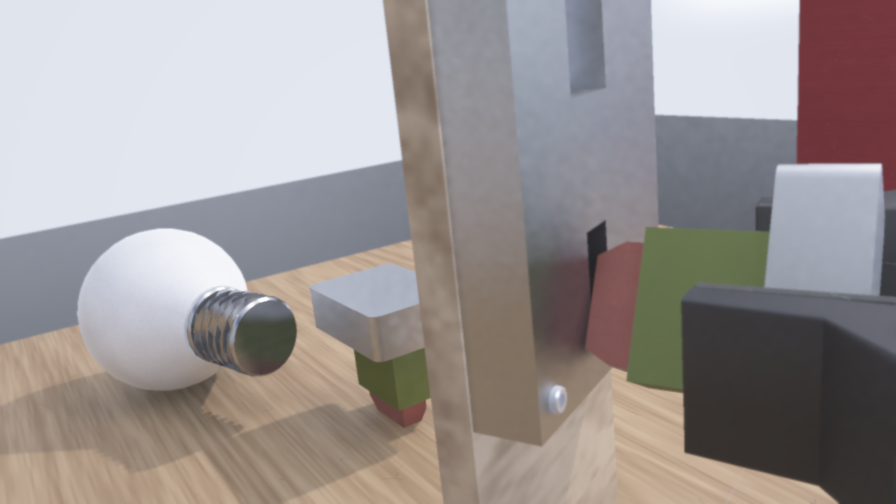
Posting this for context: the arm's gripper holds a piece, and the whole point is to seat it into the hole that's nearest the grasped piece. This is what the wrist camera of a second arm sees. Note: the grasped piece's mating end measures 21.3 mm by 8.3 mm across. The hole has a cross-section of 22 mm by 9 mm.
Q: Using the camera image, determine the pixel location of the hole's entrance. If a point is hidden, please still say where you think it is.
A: (599, 285)
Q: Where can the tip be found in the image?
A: (597, 304)
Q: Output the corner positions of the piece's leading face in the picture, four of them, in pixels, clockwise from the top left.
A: (597, 255), (609, 263), (597, 353), (585, 348)
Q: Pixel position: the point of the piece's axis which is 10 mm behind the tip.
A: (654, 310)
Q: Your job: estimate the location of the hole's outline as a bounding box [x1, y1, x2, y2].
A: [586, 219, 611, 352]
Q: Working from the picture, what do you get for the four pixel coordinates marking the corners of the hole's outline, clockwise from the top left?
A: (586, 232), (605, 219), (611, 334), (593, 352)
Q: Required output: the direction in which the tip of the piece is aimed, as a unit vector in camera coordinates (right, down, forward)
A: [-0.86, -0.05, 0.51]
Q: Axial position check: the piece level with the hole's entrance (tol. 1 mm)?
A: Yes
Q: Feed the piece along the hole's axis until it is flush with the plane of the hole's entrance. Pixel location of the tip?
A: (596, 304)
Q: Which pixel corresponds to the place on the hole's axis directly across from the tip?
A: (601, 286)
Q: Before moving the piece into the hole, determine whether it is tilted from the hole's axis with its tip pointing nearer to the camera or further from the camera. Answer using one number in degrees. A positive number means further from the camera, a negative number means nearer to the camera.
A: -1
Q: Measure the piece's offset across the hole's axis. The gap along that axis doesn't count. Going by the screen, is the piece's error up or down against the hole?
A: The error is down on the screen.
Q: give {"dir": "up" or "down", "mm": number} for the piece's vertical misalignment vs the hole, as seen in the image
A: {"dir": "down", "mm": 3.4}
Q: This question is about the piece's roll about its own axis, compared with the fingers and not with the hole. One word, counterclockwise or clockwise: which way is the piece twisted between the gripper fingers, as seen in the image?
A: clockwise
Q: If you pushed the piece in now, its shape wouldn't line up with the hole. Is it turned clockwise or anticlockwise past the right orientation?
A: It's turned clockwise past it.
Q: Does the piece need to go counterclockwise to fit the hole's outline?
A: Yes
